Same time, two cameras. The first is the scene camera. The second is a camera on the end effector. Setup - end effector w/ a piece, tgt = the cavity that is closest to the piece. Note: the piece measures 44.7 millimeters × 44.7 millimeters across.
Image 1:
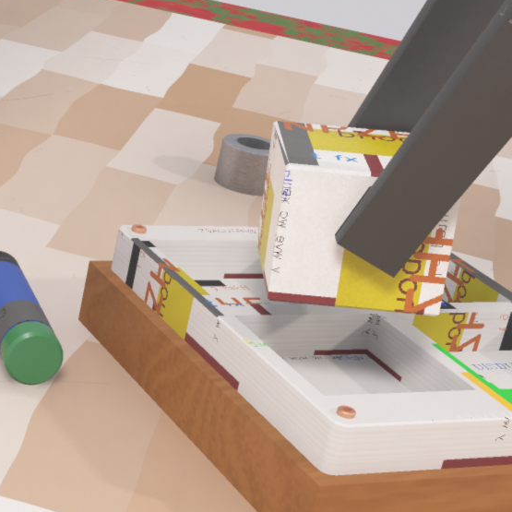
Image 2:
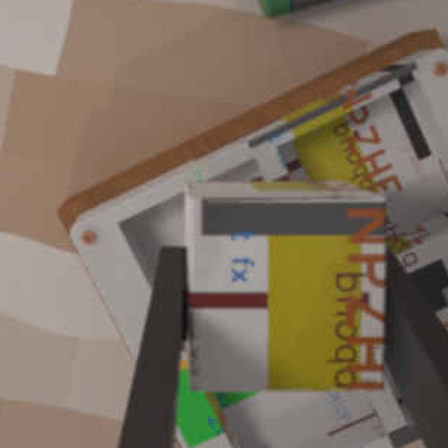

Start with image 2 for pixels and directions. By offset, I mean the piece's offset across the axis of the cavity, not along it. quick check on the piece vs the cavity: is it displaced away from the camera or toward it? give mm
toward the camera, 1.2 mm
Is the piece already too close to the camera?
Yes
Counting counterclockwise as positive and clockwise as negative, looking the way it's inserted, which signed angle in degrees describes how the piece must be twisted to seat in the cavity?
26°
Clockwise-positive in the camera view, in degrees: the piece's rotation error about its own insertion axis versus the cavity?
26°
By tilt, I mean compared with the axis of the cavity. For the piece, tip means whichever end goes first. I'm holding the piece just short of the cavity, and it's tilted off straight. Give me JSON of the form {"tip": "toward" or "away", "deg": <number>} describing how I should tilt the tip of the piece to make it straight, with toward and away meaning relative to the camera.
{"tip": "toward", "deg": 5}
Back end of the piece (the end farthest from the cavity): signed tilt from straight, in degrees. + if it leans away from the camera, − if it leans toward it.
-5°
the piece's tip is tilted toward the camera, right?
no
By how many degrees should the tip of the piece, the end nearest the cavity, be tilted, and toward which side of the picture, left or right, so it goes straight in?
2° to the right
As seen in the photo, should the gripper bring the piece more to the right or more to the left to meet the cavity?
It should bring it more to the left.
